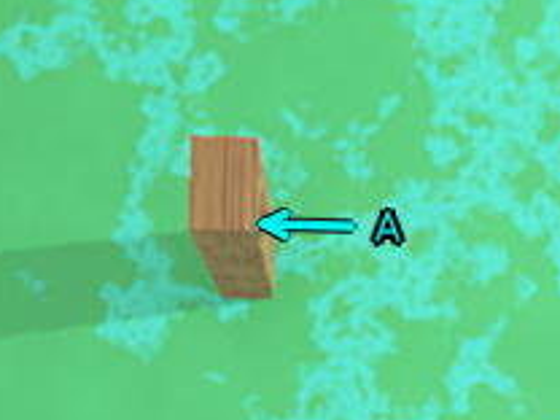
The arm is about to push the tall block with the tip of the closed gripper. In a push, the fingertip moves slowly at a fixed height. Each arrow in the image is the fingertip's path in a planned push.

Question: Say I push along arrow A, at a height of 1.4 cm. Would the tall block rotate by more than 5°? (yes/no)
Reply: yes
